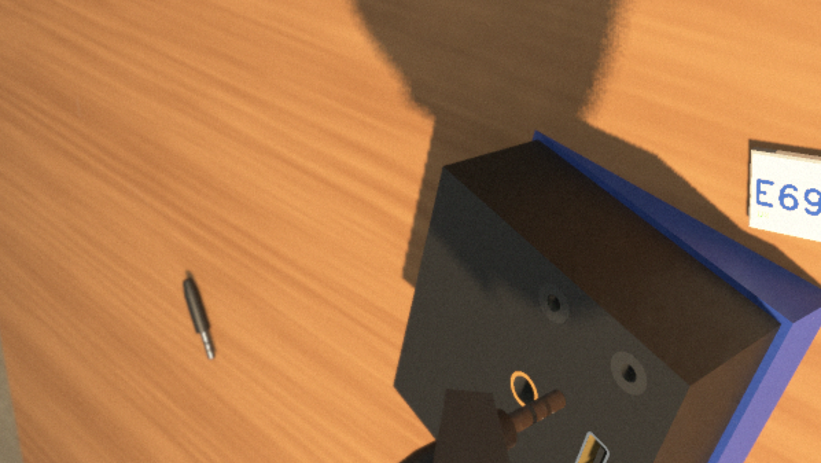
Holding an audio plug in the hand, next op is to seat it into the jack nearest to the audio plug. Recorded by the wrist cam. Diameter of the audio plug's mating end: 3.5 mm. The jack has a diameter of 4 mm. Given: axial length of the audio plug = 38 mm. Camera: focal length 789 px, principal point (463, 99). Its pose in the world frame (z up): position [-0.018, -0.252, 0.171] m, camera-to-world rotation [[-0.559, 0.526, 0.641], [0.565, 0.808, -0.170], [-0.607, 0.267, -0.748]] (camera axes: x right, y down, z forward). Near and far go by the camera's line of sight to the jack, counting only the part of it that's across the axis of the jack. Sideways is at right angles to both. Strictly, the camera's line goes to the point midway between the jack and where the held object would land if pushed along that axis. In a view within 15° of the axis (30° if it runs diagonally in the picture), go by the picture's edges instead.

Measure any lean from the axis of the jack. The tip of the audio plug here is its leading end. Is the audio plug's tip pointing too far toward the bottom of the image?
Yes

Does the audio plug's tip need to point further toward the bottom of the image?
No

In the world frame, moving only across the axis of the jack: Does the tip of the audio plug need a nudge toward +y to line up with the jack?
yes

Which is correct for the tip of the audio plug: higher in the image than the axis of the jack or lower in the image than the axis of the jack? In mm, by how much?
2.5 mm higher

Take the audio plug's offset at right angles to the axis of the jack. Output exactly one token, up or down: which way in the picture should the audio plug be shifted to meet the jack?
down

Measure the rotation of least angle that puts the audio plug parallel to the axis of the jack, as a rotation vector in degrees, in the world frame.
[-2, -1, 0]

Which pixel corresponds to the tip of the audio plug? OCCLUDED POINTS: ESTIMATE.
(560, 397)

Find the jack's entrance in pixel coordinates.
(628, 373)

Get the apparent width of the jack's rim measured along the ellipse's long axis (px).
21

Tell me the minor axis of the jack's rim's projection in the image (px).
13

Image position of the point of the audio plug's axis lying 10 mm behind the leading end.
(520, 418)

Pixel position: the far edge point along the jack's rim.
(622, 376)

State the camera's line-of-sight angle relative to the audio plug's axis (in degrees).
53

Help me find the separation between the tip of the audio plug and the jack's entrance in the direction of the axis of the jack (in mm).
18.7

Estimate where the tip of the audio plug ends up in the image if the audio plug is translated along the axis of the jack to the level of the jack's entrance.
(624, 360)

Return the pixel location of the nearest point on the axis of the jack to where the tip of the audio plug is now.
(564, 411)
